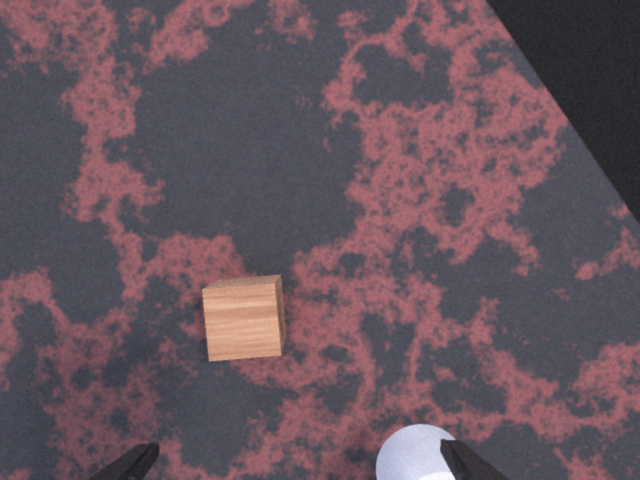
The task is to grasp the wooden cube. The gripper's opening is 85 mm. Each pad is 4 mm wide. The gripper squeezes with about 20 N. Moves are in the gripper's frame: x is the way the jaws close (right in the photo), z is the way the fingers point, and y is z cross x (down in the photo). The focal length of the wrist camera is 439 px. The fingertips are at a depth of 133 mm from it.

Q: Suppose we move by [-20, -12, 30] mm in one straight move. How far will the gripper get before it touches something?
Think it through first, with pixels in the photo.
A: Path of the gripper's tip: [300, 446] to [249, 373]
Height above the table: 68 mm to 38 mm
Nothing is in the way.
Answer: All the way

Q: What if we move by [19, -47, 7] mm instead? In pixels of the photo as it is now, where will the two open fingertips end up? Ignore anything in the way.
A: [225, 291] and [496, 288]

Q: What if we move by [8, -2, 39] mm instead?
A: [216, 391] and [433, 389]

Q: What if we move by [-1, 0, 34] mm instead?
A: [188, 402] and [411, 399]
